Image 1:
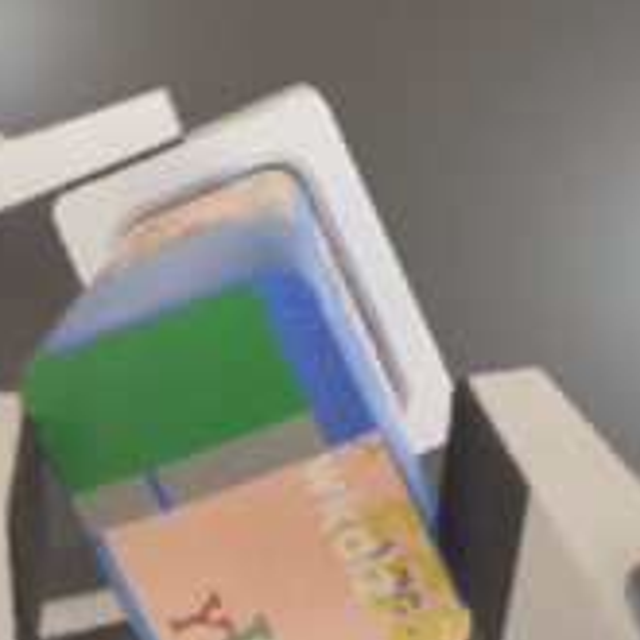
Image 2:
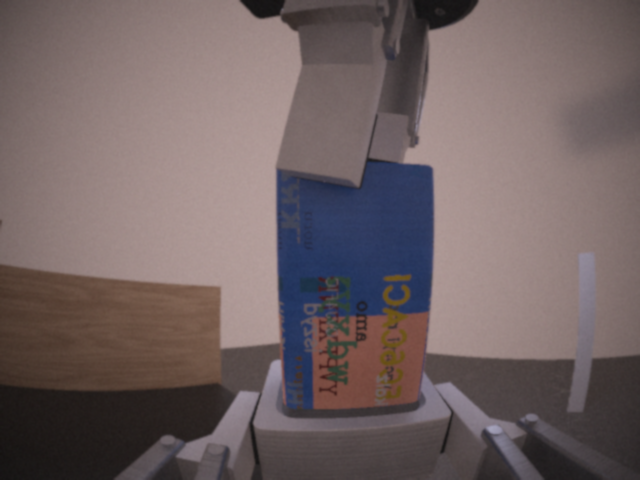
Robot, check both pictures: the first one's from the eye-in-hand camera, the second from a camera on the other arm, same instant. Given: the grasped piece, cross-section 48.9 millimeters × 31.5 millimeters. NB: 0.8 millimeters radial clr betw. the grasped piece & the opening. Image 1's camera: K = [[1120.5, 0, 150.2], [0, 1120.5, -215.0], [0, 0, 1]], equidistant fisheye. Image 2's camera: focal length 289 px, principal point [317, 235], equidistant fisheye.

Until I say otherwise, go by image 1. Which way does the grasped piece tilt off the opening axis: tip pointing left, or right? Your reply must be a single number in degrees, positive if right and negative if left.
0

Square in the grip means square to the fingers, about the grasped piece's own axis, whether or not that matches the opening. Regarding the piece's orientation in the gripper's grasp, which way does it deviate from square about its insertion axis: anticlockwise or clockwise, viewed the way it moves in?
Anticlockwise

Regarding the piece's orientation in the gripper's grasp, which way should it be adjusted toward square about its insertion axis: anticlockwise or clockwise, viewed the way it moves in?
Clockwise
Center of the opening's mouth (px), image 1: [260, 324]
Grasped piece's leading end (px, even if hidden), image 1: [259, 327]
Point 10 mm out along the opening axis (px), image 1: [259, 339]
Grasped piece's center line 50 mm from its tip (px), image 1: [254, 426]
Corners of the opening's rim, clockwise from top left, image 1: [109, 228], [291, 151], [409, 411], [228, 483]
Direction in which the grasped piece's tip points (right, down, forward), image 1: [0.11, 0.22, 0.97]
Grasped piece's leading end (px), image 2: [350, 385]
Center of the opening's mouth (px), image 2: [349, 388]
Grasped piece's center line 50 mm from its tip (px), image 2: [353, 257]
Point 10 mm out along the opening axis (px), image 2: [350, 366]
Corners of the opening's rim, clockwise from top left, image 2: [287, 368], [401, 364], [425, 406], [279, 414]
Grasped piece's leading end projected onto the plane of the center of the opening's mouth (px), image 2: [349, 388]
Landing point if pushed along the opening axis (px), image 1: [259, 325]
